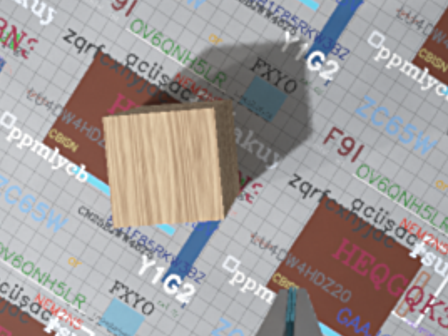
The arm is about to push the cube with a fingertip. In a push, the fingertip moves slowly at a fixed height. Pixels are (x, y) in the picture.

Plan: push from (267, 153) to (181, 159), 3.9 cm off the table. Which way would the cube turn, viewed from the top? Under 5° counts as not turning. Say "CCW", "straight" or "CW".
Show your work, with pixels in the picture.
In the picture, it goes mostly left.
The center of mass is at (178, 157). Projected to the push's height, it's at (172, 161).
The push's line passes through the center of mass.
Pushing left, through the center of mass, slides it with almost no turn.
Answer: straight
